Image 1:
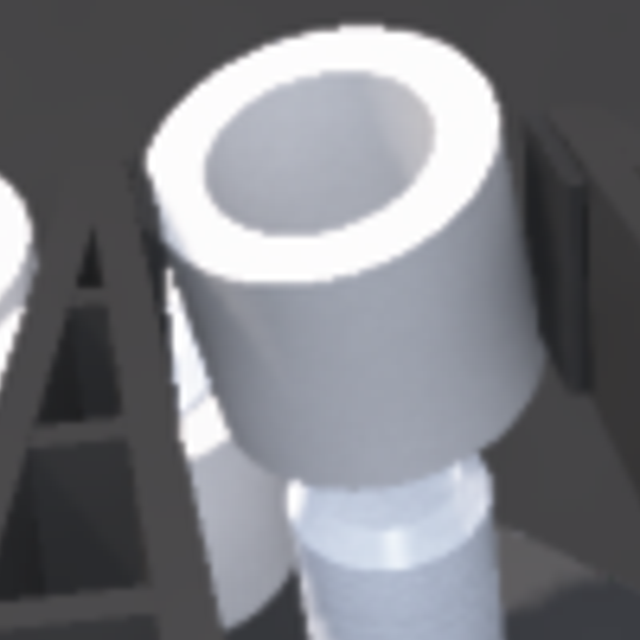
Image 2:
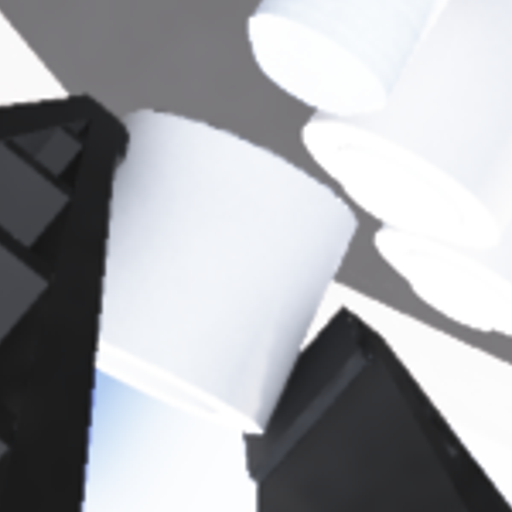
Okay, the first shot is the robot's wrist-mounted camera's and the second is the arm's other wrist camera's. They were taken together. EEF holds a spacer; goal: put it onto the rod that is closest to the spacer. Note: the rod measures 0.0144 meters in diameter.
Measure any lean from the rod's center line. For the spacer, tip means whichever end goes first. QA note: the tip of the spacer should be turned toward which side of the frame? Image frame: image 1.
Left
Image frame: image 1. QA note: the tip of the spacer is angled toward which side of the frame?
Right
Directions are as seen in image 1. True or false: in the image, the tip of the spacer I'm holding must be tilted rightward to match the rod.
False
